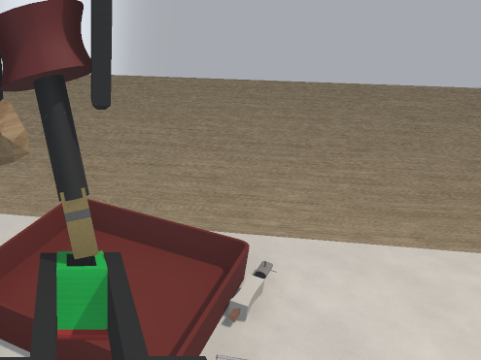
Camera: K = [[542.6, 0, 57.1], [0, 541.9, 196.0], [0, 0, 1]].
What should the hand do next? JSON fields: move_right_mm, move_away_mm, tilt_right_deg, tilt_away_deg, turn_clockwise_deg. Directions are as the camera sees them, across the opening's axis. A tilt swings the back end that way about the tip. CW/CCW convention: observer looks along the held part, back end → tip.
{"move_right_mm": -1.9, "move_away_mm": 0.1, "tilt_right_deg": 12, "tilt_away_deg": -5, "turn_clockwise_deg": -1}

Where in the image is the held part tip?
(86, 253)

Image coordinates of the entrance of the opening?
(80, 259)

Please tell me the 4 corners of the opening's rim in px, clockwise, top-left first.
(66, 253), (93, 253), (96, 265), (67, 266)

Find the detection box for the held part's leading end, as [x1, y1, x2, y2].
[75, 247, 98, 259]

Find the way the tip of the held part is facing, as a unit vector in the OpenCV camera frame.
[0.21, 0.97, 0.07]

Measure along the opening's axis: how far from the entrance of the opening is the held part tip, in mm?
2.2 mm

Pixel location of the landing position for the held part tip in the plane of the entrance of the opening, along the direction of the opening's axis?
(86, 259)

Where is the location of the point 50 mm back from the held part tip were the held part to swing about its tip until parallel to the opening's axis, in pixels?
(85, 104)

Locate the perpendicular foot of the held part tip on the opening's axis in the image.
(80, 253)
